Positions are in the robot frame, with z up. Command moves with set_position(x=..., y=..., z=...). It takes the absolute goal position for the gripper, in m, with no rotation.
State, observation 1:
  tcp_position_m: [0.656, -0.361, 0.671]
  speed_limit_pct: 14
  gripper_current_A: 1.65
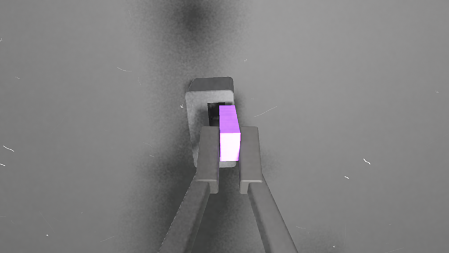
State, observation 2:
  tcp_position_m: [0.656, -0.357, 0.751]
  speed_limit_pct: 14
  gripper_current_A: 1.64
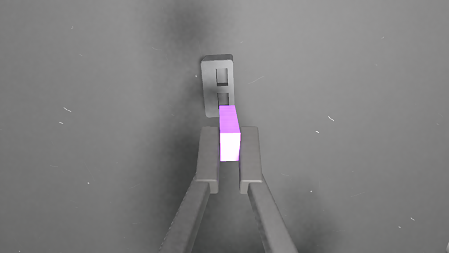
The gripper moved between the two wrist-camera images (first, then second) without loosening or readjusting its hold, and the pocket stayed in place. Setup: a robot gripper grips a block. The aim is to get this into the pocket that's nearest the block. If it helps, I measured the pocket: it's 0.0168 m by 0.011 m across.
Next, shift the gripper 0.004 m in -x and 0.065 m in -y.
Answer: set_position(x=0.652, y=-0.422, z=0.751)
